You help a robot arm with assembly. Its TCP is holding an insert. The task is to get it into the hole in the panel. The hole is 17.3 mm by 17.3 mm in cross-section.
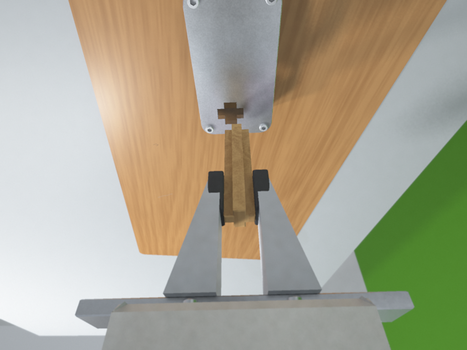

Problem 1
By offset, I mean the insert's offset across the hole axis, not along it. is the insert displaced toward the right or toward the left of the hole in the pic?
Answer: toward the right
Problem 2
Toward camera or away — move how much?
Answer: 6.0 mm toward the camera.
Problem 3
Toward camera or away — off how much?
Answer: 6.0 mm away from the camera.
